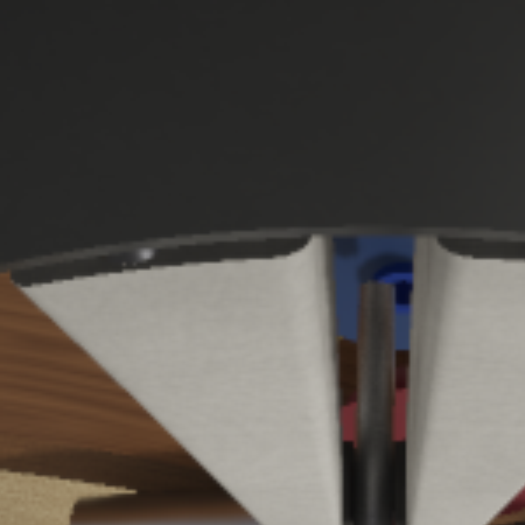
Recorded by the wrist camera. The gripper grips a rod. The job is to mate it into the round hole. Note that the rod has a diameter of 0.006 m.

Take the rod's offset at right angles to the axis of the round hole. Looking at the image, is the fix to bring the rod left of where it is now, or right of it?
The fix is to bring it right.
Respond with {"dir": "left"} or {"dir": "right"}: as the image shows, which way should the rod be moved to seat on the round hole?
{"dir": "right"}
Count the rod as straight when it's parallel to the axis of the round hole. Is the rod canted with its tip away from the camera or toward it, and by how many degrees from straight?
Tip toward the camera, 22°
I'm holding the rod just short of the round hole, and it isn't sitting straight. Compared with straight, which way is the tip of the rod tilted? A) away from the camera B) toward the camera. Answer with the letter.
B
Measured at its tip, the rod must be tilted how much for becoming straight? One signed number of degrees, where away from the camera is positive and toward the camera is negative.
+22°
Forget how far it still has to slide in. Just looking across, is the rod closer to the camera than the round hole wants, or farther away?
closer
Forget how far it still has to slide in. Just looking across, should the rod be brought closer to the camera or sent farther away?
farther away
